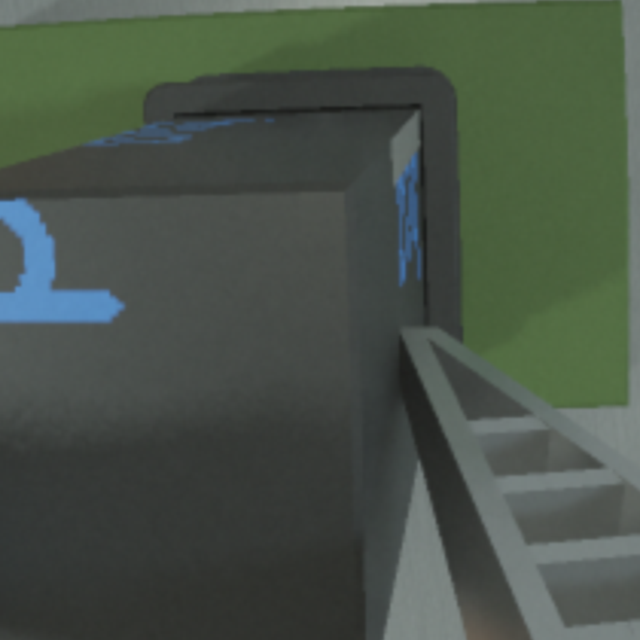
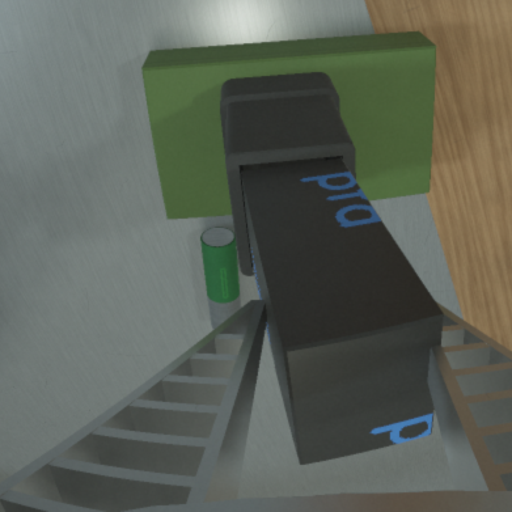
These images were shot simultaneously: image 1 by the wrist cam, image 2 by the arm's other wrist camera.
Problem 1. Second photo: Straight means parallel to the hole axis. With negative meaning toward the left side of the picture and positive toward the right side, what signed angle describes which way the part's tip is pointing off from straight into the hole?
-4.7°
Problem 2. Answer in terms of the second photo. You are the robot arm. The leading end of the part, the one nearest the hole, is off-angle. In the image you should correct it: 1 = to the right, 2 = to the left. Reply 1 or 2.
1
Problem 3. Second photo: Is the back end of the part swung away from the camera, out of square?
No
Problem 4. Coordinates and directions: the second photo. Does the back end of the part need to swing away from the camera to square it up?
Yes
